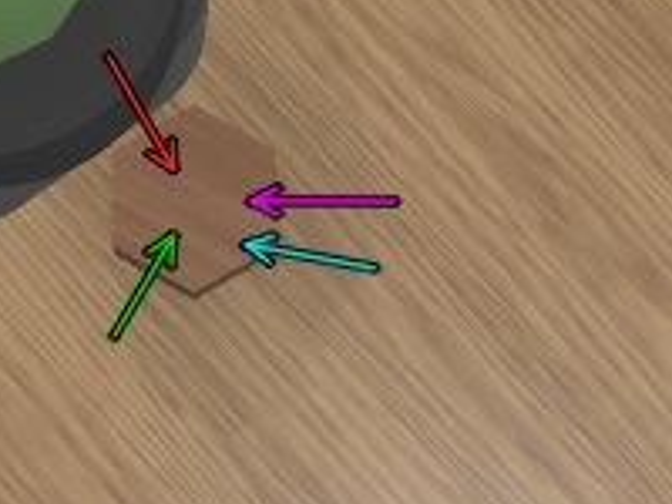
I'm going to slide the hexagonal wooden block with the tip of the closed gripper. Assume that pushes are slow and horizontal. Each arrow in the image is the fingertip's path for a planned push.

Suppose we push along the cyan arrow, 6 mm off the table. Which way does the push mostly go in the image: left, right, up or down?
left

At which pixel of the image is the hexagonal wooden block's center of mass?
[194, 204]

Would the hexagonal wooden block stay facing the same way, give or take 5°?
No.
